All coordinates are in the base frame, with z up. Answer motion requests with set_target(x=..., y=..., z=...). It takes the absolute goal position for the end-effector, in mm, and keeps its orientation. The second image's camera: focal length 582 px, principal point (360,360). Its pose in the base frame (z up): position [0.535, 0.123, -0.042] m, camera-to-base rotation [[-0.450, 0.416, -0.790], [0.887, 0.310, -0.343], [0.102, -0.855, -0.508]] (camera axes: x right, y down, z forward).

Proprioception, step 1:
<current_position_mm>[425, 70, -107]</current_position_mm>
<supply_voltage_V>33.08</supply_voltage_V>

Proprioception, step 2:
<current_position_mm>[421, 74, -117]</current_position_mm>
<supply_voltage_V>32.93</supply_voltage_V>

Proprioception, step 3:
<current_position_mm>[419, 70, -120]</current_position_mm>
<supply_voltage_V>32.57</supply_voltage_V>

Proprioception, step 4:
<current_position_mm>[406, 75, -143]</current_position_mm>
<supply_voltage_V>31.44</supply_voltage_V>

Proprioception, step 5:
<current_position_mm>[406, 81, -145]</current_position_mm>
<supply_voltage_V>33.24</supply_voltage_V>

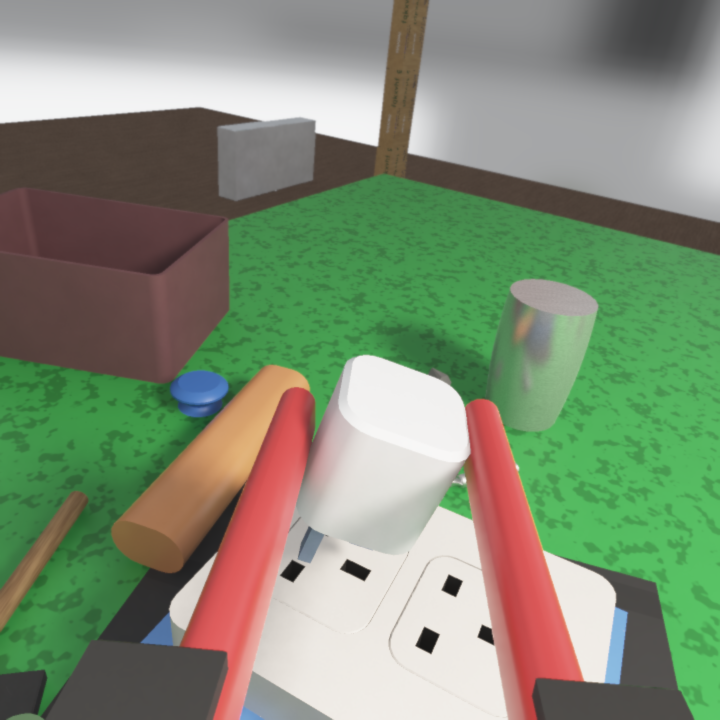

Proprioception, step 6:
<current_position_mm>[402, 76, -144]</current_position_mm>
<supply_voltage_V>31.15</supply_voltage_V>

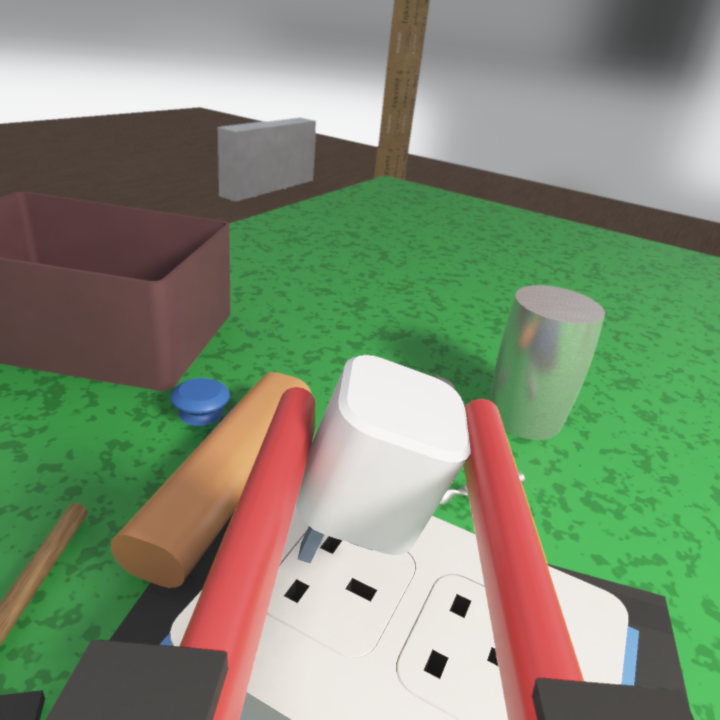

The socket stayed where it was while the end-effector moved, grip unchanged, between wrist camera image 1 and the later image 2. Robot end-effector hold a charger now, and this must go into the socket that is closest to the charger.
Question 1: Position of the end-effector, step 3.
[419, 70, -120]
